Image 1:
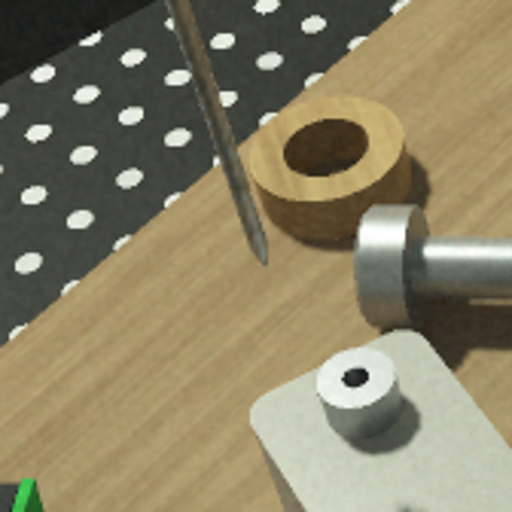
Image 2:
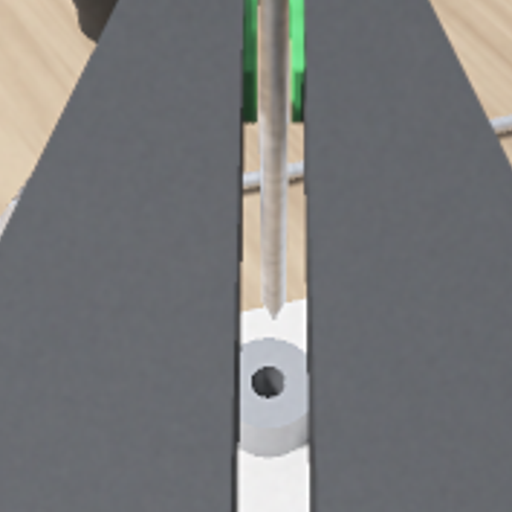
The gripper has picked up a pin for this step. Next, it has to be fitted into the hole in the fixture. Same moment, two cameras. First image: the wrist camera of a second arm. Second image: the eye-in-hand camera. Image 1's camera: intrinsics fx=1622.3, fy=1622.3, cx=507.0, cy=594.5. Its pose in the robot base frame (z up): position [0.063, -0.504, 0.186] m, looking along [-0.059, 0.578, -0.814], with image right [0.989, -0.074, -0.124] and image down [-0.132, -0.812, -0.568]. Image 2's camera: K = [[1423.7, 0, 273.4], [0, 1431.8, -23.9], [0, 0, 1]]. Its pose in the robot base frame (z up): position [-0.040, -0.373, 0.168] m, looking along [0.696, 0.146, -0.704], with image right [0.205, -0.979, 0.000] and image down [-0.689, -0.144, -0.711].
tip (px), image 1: (266, 267)
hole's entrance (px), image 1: (355, 377)
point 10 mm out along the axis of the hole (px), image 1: (339, 323)
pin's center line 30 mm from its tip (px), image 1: (195, 56)
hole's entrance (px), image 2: (268, 381)
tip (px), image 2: (273, 318)
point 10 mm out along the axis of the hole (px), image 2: (268, 331)
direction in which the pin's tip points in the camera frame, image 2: [0.00, 0.71, 0.70]
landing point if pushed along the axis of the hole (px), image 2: (273, 439)
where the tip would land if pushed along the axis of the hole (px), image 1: (308, 394)
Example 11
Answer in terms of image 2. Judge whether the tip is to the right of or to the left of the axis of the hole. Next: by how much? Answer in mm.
right, 0.6 mm
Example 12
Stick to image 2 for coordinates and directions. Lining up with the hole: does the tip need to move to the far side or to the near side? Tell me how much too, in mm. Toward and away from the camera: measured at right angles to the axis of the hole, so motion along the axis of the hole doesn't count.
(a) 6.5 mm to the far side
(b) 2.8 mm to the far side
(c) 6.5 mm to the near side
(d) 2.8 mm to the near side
a
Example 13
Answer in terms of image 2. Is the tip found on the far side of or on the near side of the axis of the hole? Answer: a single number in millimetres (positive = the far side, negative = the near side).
-6.5
